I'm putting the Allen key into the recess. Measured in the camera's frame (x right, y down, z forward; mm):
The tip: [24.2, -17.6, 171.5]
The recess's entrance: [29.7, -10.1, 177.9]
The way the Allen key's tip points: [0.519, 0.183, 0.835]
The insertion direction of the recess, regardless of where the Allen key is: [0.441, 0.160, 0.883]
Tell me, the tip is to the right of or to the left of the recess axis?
left
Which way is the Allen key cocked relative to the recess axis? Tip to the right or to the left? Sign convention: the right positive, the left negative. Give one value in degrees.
+5
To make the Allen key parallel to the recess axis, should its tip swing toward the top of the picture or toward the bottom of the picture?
up
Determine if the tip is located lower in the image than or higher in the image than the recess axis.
higher
